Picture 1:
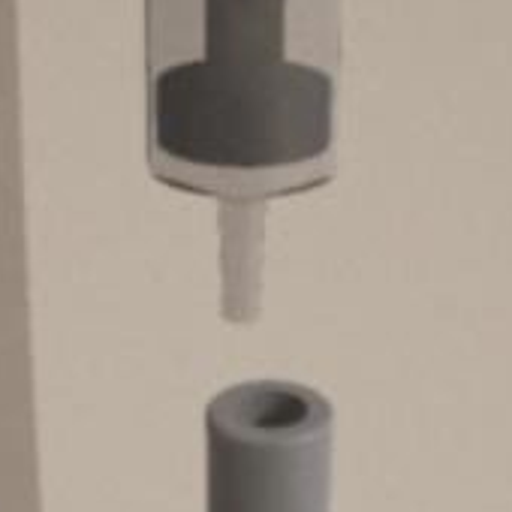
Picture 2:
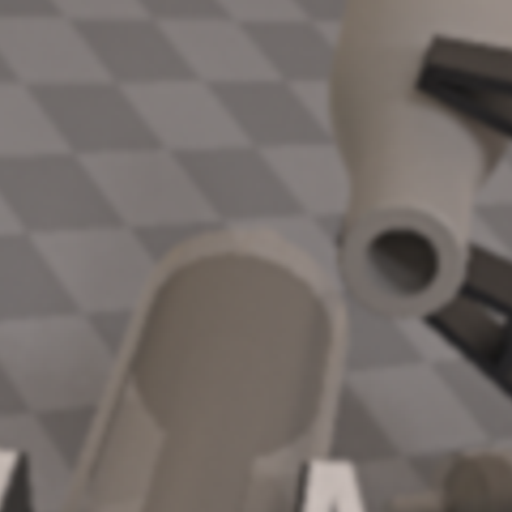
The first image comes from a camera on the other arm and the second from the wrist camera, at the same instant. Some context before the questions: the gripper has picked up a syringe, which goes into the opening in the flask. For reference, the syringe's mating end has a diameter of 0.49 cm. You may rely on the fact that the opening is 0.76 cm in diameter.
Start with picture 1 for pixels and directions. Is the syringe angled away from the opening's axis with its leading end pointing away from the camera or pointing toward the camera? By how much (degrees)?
0°
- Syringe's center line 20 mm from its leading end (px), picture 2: (238, 344)
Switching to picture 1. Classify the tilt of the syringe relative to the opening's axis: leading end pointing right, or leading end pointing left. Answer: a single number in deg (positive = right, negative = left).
0
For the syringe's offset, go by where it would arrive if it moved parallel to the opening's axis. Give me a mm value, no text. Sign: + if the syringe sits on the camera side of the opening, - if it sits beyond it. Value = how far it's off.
-13
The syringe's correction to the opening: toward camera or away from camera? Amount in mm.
Toward camera, 13 mm.
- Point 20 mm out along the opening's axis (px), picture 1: (273, 217)
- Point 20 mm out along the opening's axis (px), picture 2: (387, 360)
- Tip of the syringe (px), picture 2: (264, 247)
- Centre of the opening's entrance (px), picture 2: (401, 262)
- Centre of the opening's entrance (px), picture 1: (270, 408)
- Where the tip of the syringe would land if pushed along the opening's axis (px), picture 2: (269, 231)
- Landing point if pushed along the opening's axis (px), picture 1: (240, 347)
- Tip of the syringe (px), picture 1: (241, 315)
